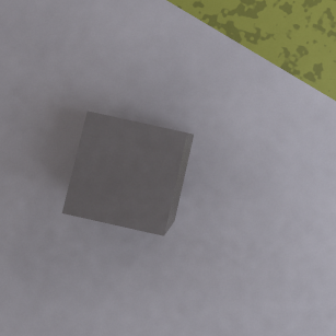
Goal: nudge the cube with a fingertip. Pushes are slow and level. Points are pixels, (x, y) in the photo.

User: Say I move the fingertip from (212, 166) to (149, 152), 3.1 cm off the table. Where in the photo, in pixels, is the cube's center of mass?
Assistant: (134, 170)

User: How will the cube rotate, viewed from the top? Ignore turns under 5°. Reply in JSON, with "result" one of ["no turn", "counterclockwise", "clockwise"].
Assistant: {"result": "counterclockwise"}
